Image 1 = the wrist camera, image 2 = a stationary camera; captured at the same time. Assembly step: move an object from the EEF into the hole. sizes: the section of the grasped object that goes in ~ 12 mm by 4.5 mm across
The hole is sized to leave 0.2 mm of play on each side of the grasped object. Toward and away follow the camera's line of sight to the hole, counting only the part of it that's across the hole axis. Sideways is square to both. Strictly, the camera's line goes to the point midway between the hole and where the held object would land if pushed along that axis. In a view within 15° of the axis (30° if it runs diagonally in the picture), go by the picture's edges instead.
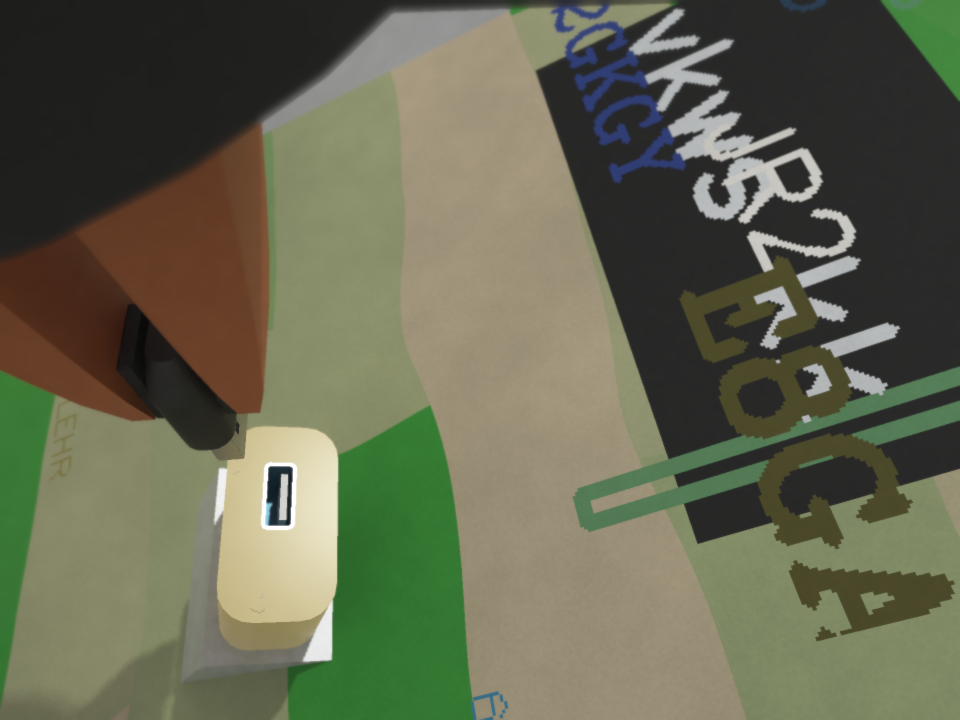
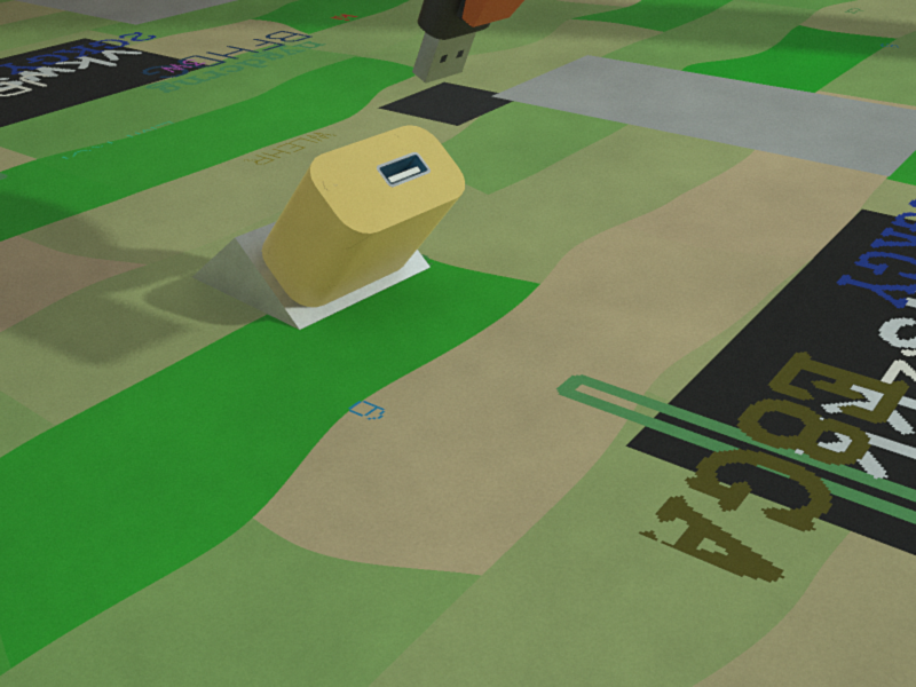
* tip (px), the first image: (234, 428)
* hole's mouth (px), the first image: (279, 495)
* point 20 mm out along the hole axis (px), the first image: (285, 458)
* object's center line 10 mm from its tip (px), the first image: (217, 402)
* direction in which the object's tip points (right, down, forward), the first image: [-0.02, 0.49, 0.87]
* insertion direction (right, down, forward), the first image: [-0.28, 0.48, 0.83]
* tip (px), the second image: (437, 72)
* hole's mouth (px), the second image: (403, 169)
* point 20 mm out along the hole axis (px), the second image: (443, 114)
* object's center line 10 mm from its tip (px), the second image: (450, 33)
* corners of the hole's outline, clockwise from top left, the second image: (378, 168), (416, 153), (428, 170), (390, 185)
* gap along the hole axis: 21.8 mm
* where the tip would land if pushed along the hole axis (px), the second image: (395, 134)
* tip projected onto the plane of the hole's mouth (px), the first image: (233, 472)
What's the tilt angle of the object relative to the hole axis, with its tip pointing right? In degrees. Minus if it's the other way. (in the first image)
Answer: +15
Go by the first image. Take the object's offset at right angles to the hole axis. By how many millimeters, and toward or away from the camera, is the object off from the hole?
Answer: 4.4 mm away from the camera.
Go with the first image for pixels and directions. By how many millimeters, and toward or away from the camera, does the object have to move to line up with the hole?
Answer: 4.4 mm toward the camera.
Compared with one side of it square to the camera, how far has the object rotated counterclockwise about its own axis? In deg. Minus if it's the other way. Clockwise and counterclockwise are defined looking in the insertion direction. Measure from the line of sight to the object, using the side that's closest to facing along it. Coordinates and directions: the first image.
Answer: -32
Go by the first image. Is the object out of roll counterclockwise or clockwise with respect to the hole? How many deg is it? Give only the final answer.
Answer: 0°
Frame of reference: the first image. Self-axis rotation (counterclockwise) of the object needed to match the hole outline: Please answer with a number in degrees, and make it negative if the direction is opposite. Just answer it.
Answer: 0
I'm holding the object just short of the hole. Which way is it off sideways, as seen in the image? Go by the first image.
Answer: Left.
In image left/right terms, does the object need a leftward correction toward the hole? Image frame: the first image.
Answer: No
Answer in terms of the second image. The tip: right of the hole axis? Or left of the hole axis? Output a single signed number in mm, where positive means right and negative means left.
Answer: -6.2
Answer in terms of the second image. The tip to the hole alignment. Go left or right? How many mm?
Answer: 6.2 mm right
